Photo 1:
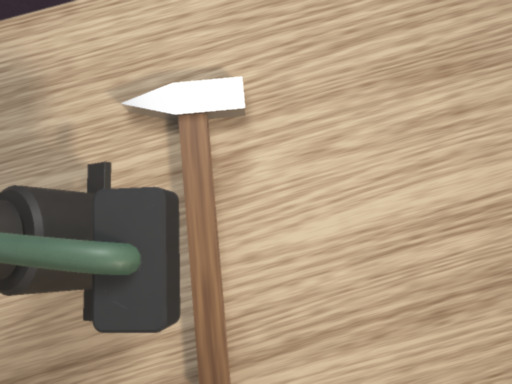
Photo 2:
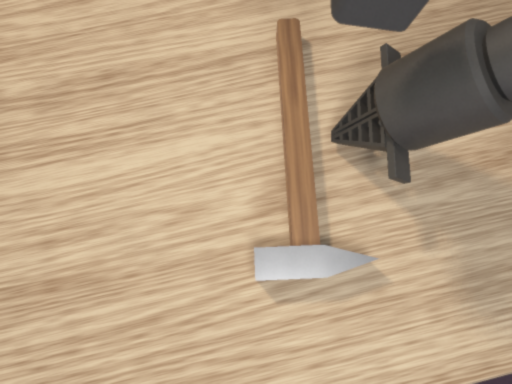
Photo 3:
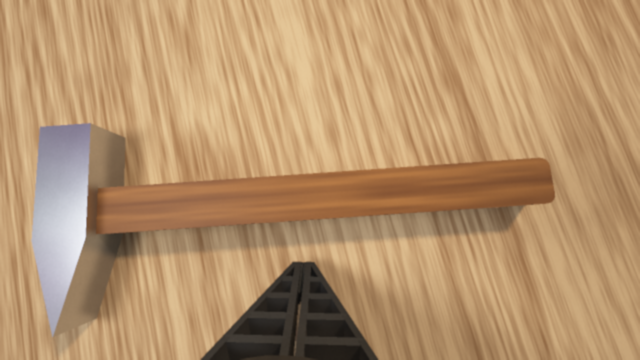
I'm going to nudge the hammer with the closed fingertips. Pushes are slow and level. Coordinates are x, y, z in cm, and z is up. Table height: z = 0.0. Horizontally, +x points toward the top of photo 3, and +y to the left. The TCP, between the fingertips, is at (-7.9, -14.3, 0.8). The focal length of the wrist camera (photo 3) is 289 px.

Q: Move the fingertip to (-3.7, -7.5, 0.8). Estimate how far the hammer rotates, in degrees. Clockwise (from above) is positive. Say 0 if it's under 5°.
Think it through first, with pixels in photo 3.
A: The push goes from (303, 267) to (173, 183).
In photo 3, it goes mostly left.
The center of mass is at (114, 205). Projected to the push's height, it's at (120, 205).
The push's line passes above the center of mass.
Pushing left, above the center of mass, turns it counterclockwise.
Answer: -29

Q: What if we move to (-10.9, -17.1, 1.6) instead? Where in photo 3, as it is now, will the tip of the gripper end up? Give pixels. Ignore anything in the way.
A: (366, 341)
